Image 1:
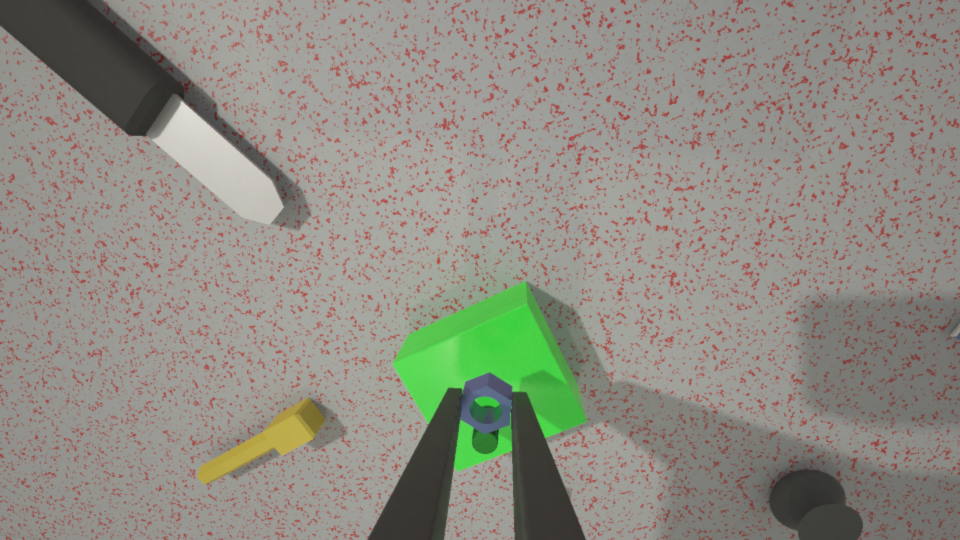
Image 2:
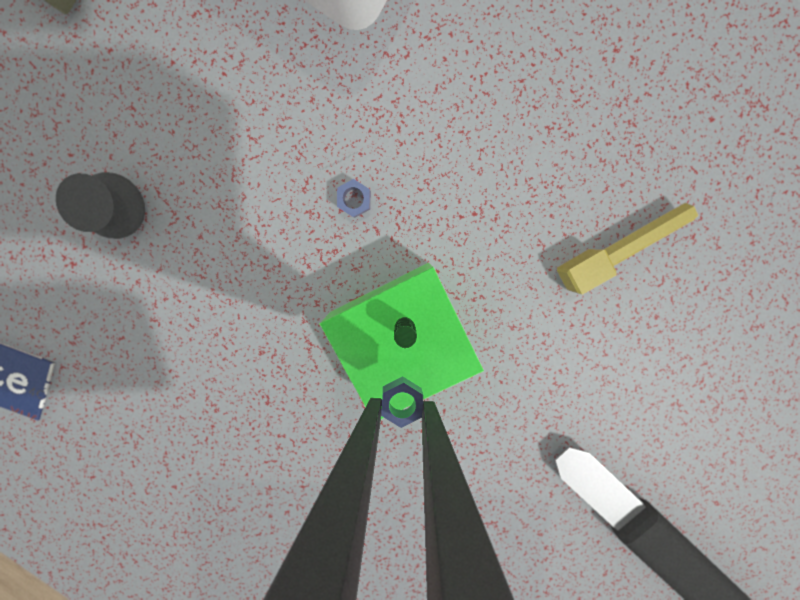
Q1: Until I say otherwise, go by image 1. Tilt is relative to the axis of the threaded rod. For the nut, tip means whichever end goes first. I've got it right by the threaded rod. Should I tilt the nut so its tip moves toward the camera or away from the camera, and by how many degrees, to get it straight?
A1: Tip away from the camera, 4°
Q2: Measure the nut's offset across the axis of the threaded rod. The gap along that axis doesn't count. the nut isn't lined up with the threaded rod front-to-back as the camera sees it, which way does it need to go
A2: back, away from the camera
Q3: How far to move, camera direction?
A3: 19 mm away from the camera.
